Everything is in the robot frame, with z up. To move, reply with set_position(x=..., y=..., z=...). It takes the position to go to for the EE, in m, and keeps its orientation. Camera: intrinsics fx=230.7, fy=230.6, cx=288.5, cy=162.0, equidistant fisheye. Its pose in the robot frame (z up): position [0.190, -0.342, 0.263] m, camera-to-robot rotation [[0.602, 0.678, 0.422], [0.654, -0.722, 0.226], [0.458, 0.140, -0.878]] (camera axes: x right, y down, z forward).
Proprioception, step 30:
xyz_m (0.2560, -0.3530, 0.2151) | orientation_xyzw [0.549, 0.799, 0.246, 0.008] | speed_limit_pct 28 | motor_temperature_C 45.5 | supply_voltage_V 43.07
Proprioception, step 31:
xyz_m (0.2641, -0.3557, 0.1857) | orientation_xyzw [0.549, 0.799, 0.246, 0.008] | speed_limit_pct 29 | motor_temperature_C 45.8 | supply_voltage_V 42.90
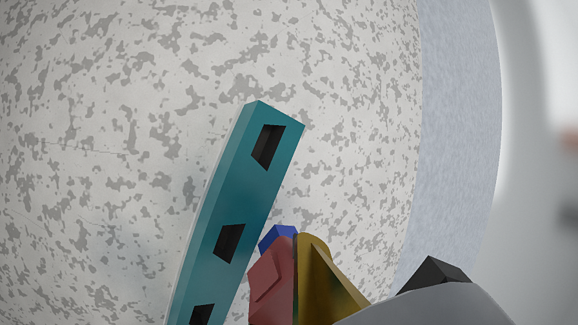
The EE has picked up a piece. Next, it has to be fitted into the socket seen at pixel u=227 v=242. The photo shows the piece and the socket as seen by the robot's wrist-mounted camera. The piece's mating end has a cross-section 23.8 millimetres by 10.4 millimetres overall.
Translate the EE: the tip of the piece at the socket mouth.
set_position(x=0.2470, y=-0.3731, z=0.1827)

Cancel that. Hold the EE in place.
set_position(x=0.2641, y=-0.3557, z=0.1857)

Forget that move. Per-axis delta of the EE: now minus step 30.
(0.0081, -0.0027, -0.0294)

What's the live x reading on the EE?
0.2641 m
